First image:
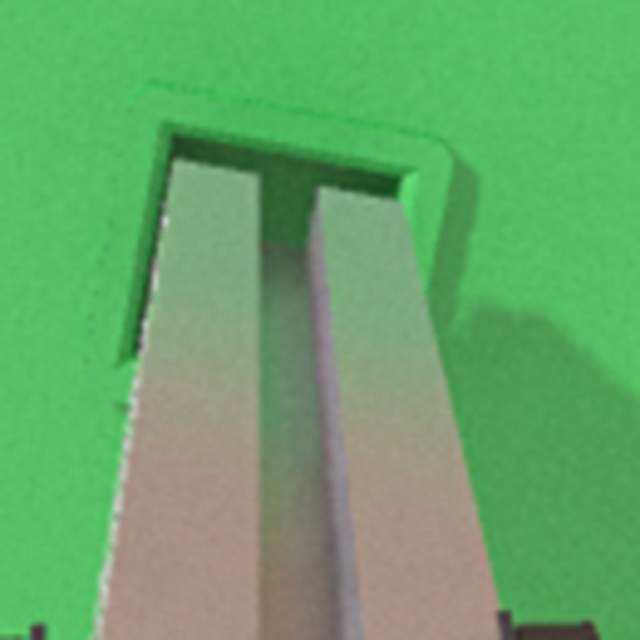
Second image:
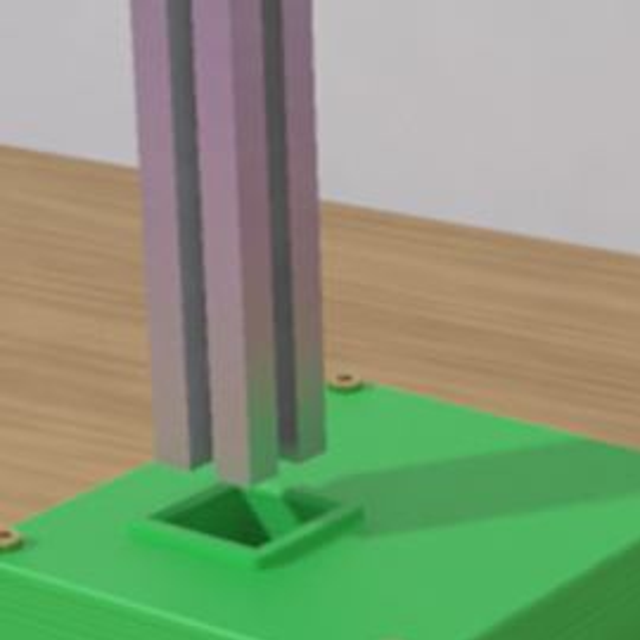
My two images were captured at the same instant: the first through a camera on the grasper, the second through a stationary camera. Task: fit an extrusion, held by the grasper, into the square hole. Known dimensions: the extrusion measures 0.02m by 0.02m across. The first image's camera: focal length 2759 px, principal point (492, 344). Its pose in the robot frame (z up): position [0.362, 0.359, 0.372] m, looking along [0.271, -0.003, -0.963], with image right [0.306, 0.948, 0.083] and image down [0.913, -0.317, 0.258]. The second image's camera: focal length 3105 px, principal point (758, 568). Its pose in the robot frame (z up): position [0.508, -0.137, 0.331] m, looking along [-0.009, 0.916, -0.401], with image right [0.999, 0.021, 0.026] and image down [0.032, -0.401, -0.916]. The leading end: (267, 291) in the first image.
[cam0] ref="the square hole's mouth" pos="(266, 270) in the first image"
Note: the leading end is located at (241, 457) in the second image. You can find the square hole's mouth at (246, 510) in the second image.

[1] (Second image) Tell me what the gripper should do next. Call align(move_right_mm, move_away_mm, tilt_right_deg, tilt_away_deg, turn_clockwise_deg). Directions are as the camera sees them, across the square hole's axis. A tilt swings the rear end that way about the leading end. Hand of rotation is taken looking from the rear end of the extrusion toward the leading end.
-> align(0.3, -0.2, 0, 0, 0)
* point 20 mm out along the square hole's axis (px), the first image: (267, 326)
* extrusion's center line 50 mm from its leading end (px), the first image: (269, 464)
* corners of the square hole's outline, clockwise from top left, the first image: (171, 135), (404, 179), (359, 401), (130, 360)
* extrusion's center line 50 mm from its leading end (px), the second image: (228, 166)
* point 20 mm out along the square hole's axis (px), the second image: (241, 398)
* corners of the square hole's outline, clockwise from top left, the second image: (155, 517), (237, 477), (335, 504), (255, 545)
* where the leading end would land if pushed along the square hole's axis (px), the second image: (244, 510)
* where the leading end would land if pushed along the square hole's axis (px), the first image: (267, 266)
